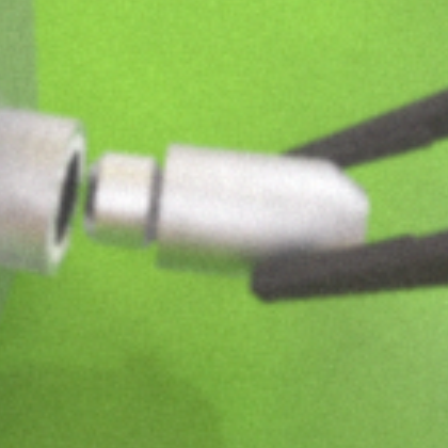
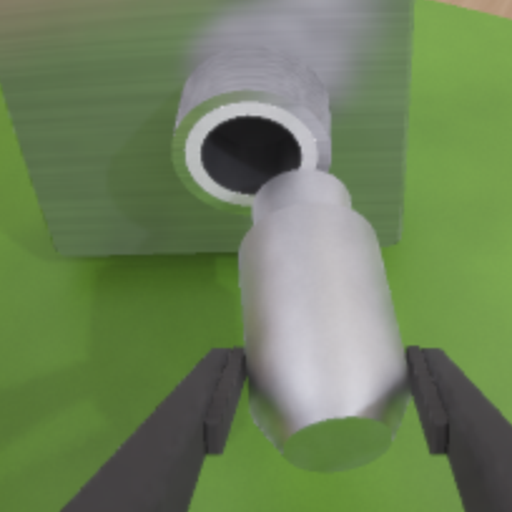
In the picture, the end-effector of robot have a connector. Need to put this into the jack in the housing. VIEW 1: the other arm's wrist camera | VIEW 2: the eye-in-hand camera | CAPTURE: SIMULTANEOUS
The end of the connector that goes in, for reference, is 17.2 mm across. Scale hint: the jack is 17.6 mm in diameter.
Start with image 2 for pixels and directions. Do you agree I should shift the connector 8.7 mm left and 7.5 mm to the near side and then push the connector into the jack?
Not yet. Swing the connector's rear end 6° left, pivoting on its leading end. Then make that move, and slide it straight in.
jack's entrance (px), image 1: [67, 198]
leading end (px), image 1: [87, 196]
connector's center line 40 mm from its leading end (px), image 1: [304, 222]
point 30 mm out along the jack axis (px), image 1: [236, 231]
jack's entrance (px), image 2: [251, 156]
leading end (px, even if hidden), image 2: [299, 197]
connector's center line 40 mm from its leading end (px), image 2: [329, 386]
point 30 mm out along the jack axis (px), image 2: [241, 288]
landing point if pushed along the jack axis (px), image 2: [299, 191]
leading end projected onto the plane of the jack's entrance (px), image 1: [79, 195]
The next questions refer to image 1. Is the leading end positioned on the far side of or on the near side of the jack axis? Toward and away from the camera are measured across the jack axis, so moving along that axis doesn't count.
far side
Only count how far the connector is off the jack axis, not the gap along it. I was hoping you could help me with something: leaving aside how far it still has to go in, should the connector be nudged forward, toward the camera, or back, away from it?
forward
